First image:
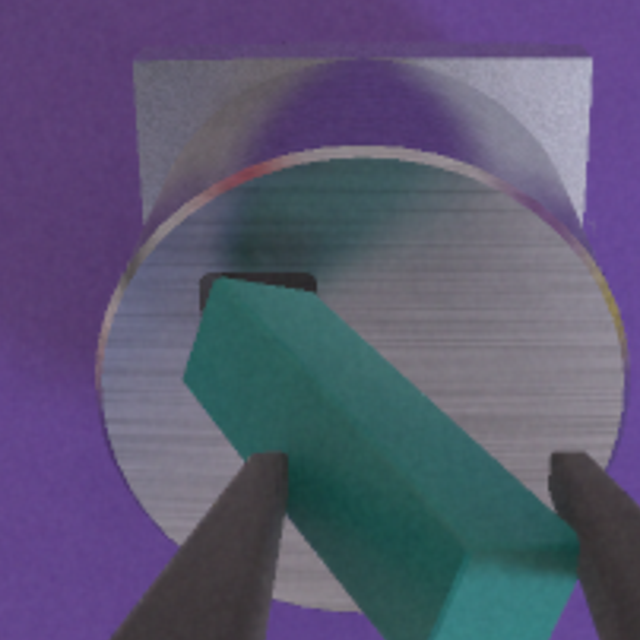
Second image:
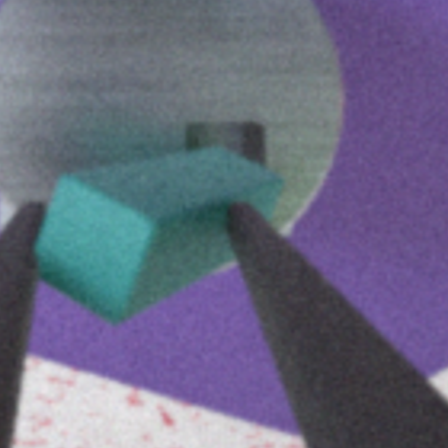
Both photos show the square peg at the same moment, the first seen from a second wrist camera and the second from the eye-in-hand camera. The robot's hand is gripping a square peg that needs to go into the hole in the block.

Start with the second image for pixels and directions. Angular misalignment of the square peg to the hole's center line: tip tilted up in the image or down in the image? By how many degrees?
2° down
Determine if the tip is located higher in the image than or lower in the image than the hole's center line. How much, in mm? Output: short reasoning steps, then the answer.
Tip at (237, 196), hole at (225, 160)
Gap along the axis ≈ 14.9 mm
Pushed straight in, it lands at (226, 185)
Its miss has a component of 24.8 px down in the image
Scale that way ≈ 4.38 px/mm
Offset = 24.8 / 4.38 = 5.7 mm
Answer: 5.7 mm lower
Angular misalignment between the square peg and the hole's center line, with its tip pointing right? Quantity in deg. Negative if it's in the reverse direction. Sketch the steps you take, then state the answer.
Tip at (237, 196)
50 mm back along its center line: (133, 233)
If it were straight, that would be at (293, 254)
The difference has a component of 154.6 px left
At about 6.58 px/mm, that's 154.6 / 6.58 = 23.5 mm
Its tail end leans asin(23.5 / 50) = 28° that way, so its tip points right
Answer: 28
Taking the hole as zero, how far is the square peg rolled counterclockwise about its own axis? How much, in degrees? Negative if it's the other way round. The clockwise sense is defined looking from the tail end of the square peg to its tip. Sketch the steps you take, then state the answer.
Across its tip, its midline runs from (224, 229) to (250, 162)
Matched to the hole, that would run from (236, 233) to (237, 159)
So it's rolled about 21° clockwise
Answer: -21
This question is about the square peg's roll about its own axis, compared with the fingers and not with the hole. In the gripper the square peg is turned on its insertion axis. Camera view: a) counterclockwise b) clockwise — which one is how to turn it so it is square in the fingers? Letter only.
a
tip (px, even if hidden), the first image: (248, 337)
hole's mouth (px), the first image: (259, 326)
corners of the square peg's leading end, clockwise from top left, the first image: (215, 278), (313, 294), (279, 391), (183, 380)
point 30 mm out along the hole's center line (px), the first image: (241, 427)
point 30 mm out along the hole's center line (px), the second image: (249, 180)
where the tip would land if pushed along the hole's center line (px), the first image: (257, 292)
